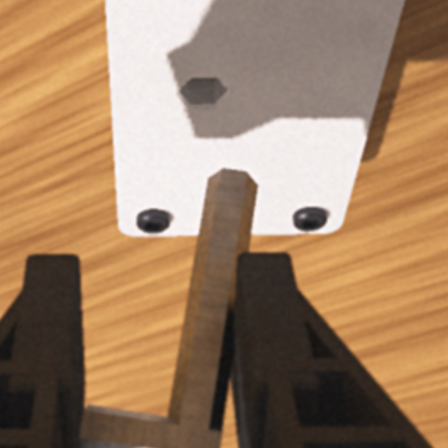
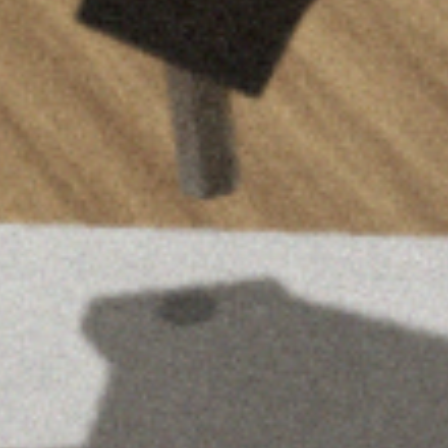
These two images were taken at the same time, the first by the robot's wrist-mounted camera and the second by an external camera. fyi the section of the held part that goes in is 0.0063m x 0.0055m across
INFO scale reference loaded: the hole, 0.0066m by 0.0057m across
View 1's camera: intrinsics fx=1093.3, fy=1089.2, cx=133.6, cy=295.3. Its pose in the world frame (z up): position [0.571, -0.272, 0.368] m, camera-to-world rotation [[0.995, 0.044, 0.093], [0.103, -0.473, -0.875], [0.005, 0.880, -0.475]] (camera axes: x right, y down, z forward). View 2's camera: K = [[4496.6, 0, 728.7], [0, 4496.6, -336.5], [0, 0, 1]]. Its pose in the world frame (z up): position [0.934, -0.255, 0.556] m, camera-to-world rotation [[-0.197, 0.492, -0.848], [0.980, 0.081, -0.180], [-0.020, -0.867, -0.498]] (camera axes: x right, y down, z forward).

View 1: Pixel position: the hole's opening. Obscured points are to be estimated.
(203,93)
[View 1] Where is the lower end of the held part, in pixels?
(233,178)
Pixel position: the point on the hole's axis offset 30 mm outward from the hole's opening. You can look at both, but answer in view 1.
(212,291)
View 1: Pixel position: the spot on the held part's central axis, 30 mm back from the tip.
(197,410)
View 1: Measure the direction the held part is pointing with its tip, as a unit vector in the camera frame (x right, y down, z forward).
[0.17, -0.90, 0.40]
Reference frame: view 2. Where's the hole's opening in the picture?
(187,304)
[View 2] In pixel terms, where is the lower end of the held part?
(211,188)
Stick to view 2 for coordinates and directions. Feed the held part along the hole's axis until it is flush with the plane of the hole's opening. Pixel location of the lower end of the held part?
(224,324)
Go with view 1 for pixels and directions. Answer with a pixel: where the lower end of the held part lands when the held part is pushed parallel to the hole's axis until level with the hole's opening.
(227,71)
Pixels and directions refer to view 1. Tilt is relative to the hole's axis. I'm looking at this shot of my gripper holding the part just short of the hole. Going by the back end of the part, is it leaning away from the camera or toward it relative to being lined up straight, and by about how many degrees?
Away from the camera, 3°
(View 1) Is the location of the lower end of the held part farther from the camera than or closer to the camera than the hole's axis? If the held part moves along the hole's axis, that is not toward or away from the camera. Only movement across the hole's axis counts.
closer
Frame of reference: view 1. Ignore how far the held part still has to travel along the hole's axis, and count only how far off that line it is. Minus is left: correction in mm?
-3.3 mm
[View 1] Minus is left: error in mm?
3.3 mm
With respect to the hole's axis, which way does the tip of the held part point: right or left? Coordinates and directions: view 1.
right
